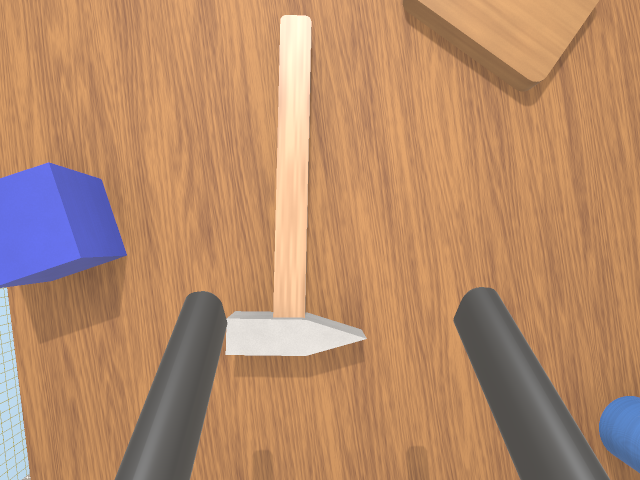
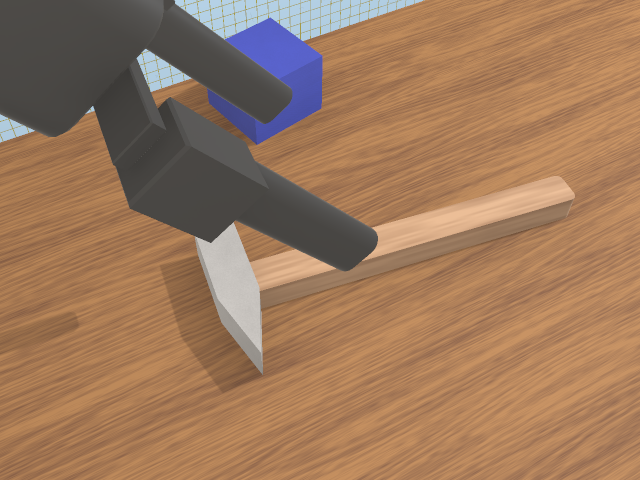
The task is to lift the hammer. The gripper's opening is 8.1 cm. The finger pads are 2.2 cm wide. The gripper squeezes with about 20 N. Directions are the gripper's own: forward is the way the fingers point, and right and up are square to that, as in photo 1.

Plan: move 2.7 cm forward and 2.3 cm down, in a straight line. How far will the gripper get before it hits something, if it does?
All the way

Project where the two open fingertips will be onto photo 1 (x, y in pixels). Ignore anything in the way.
(246, 293) and (421, 290)

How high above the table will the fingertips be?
7.8 cm

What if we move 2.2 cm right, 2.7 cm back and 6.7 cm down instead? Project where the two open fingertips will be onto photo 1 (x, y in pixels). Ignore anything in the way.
(294, 463) and (487, 458)

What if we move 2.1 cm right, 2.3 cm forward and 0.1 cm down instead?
(288, 265) and (484, 263)

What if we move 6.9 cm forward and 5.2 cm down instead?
(263, 274) and (393, 272)

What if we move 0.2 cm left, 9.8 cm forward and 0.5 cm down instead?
(258, 183) and (393, 182)
